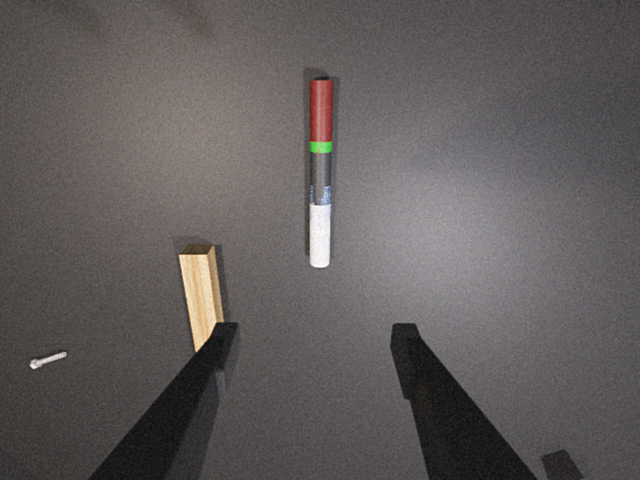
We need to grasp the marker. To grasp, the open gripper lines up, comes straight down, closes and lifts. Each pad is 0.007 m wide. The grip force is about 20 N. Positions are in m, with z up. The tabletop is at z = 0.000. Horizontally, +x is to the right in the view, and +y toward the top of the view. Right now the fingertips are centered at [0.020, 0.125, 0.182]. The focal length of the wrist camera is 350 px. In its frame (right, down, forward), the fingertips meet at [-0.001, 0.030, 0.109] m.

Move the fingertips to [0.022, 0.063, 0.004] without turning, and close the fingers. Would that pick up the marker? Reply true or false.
true
